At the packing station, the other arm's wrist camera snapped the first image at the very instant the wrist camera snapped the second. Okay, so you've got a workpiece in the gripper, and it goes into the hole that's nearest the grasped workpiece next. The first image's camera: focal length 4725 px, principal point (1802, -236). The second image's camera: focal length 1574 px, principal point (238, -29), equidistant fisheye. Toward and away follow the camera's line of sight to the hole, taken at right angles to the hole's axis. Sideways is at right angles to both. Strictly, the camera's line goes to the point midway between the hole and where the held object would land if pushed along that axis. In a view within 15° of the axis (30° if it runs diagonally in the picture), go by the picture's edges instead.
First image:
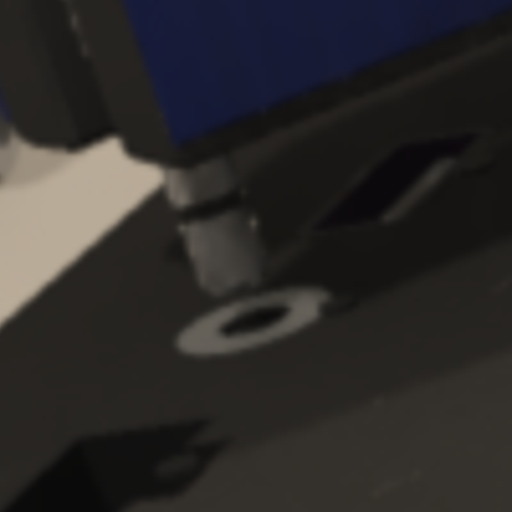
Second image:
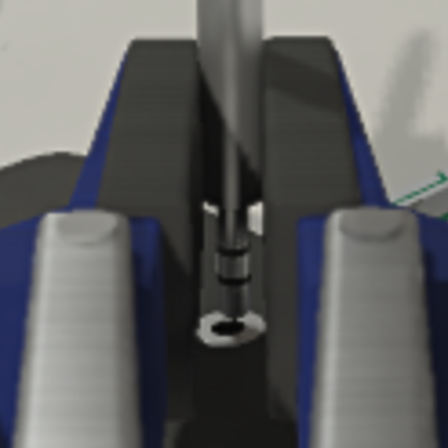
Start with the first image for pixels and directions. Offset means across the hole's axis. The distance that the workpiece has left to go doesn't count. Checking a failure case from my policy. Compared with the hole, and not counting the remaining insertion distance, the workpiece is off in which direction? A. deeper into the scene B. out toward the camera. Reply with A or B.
A

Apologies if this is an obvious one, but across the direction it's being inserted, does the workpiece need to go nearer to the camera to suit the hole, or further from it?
nearer
